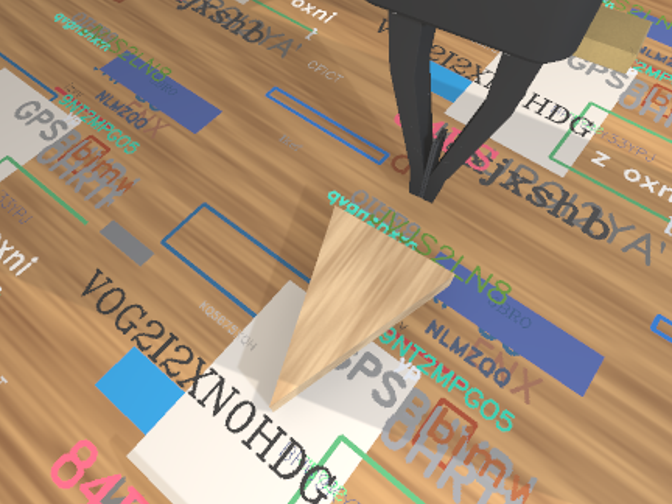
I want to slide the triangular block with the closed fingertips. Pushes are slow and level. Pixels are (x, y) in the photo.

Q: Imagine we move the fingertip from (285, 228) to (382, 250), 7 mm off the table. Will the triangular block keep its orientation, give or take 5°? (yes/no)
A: no
